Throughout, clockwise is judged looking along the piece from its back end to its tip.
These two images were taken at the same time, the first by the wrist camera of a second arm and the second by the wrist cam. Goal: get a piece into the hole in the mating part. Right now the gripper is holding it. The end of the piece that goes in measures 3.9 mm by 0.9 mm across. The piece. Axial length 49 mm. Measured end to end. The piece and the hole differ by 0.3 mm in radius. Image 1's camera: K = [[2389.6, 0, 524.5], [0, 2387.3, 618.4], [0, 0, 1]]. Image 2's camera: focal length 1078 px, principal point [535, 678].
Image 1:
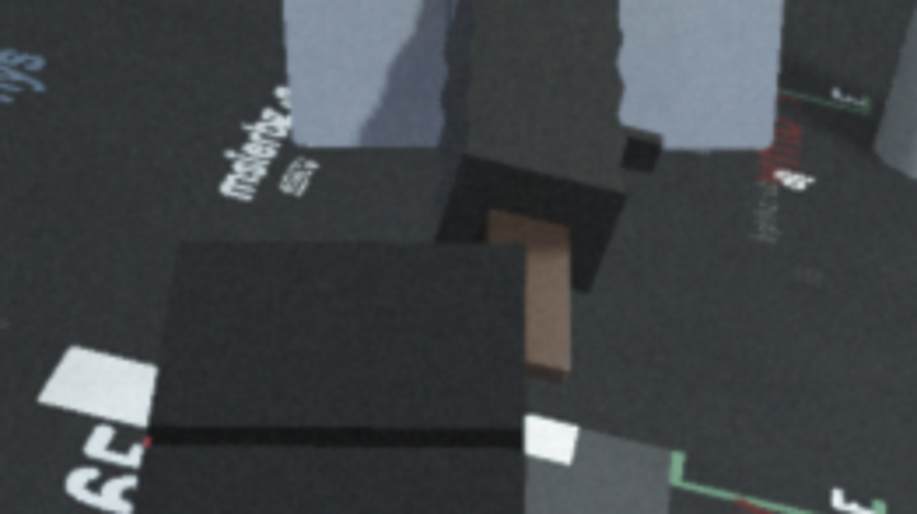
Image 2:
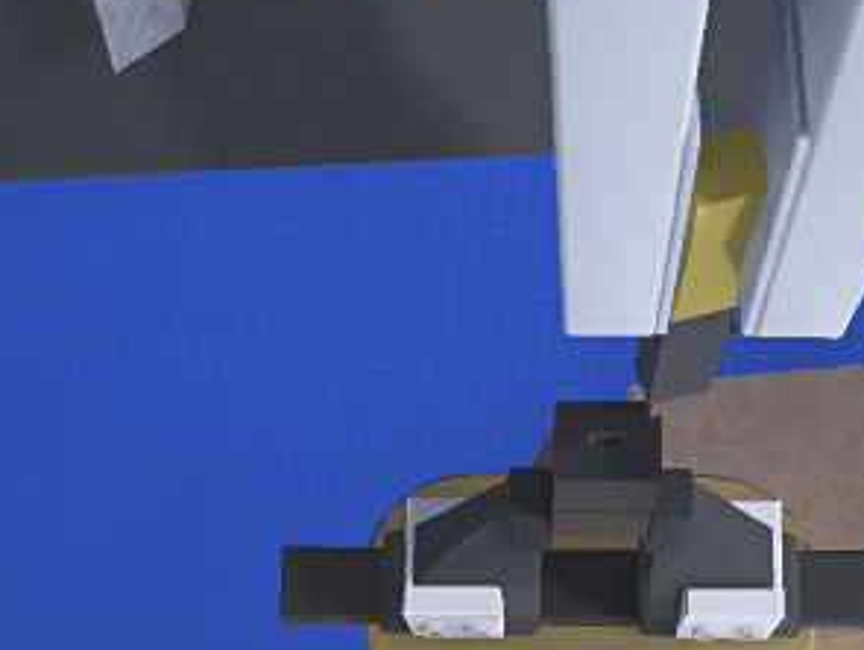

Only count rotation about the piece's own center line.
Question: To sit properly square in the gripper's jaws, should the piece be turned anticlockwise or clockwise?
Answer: clockwise
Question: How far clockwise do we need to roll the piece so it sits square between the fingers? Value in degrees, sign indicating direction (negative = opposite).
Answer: 16
